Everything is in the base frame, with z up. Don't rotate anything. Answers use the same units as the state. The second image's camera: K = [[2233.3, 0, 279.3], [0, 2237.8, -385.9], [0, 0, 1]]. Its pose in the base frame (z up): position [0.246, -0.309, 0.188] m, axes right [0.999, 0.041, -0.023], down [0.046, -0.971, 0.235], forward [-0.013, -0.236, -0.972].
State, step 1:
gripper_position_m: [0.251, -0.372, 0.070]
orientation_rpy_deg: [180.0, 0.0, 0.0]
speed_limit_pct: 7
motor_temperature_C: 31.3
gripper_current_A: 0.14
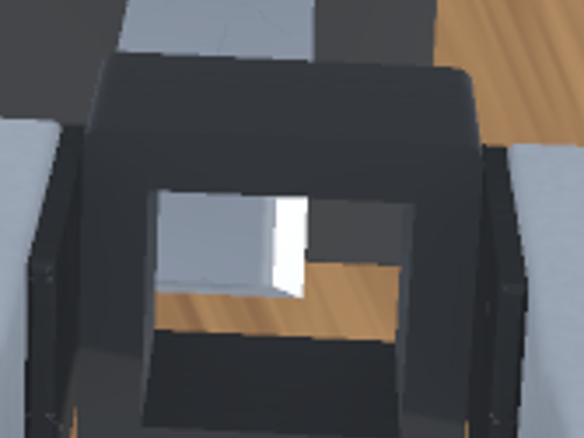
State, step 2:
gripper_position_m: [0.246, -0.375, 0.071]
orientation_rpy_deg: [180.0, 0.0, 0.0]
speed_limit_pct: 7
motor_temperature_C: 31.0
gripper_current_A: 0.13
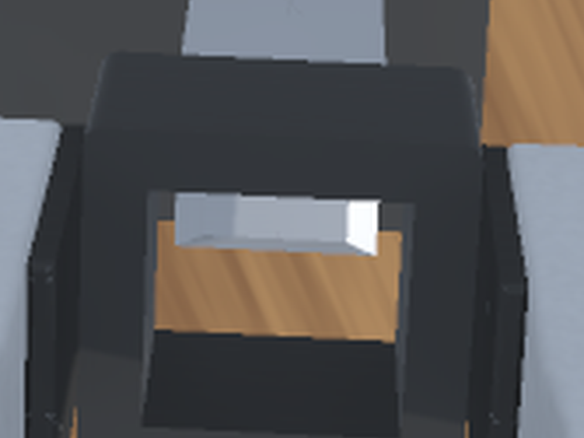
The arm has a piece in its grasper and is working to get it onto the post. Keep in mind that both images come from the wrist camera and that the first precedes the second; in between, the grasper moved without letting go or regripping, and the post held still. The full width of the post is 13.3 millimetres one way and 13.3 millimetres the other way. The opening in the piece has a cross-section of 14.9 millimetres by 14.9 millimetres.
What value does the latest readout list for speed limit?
7%
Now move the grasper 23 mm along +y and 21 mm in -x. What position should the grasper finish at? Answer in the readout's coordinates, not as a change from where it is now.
[0.225, -0.352, 0.071]
